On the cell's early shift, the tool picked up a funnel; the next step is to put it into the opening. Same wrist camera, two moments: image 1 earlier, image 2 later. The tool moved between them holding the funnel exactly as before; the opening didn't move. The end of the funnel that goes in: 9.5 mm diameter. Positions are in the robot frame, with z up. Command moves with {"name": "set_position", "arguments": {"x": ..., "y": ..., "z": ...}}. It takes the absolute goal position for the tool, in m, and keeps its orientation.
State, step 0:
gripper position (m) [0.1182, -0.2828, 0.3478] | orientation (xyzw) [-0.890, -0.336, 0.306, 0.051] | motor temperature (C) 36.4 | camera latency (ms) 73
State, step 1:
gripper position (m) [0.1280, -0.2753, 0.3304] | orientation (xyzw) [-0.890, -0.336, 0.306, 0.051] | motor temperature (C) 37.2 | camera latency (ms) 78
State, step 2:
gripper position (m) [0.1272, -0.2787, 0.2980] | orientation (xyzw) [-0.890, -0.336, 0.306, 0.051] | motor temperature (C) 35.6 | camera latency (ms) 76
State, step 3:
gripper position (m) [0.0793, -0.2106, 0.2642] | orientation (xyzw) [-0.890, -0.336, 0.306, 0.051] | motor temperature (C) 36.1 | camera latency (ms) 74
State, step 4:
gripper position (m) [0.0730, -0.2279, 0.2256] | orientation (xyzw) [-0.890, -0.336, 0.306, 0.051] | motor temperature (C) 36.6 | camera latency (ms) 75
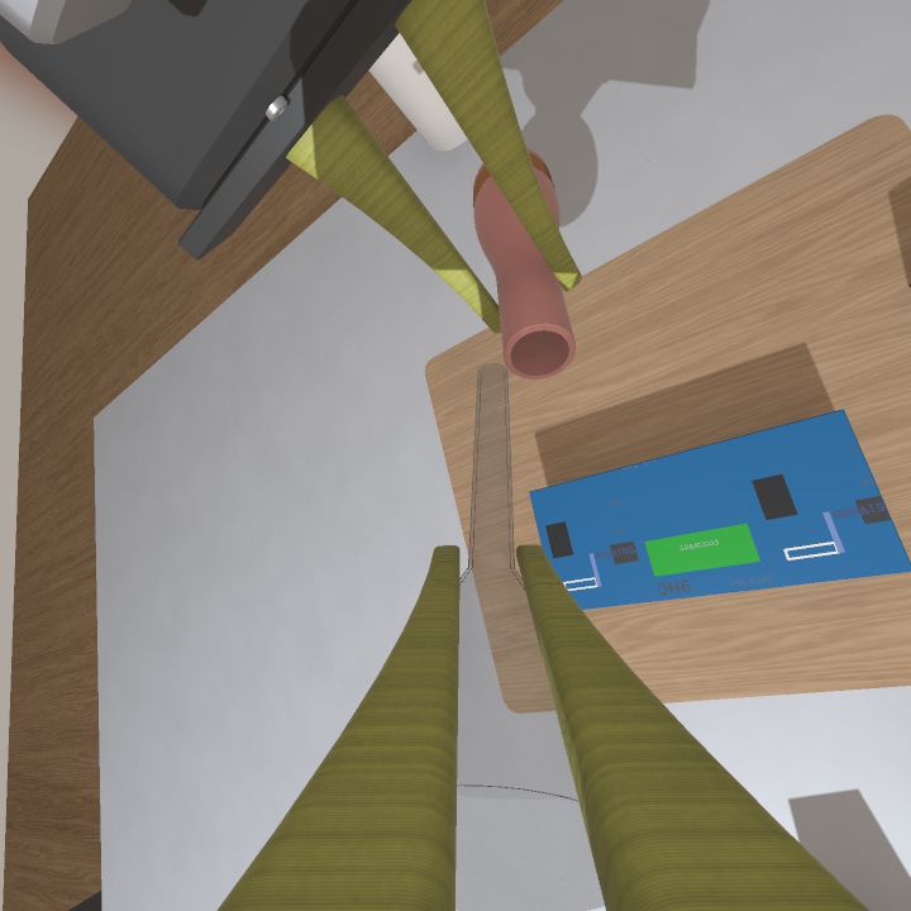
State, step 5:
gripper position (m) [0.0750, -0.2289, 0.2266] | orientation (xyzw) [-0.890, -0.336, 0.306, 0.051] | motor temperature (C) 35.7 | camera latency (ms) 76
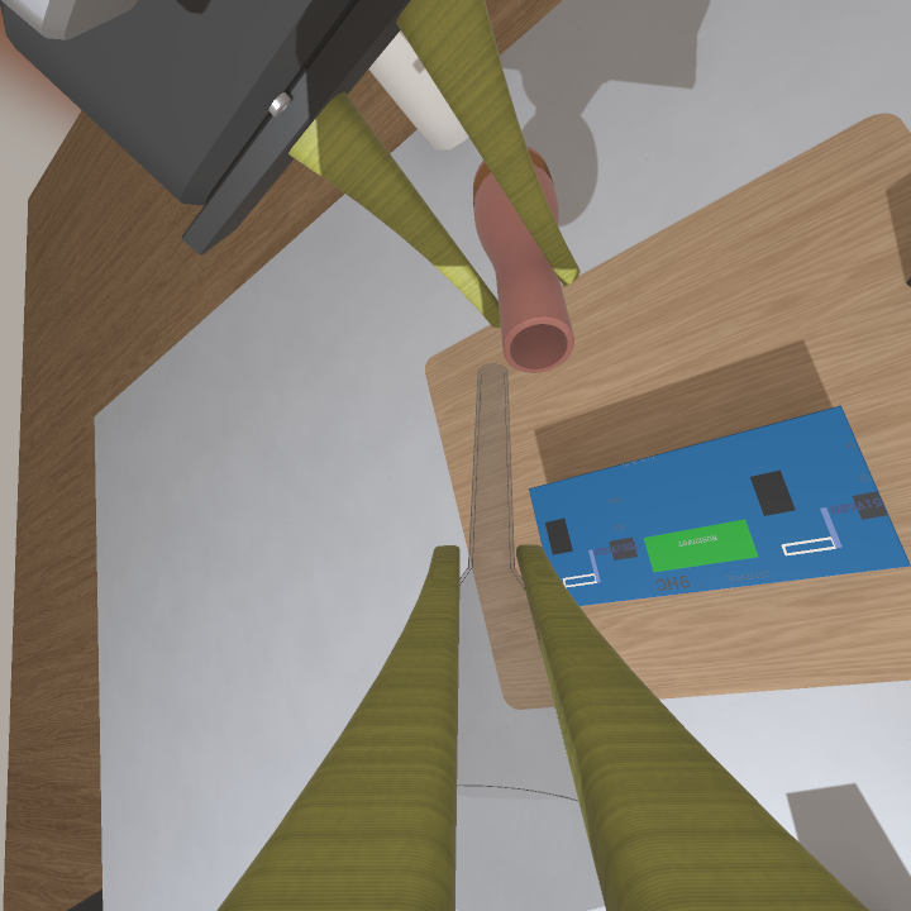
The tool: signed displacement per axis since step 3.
[-0.0043, -0.0183, -0.0376]
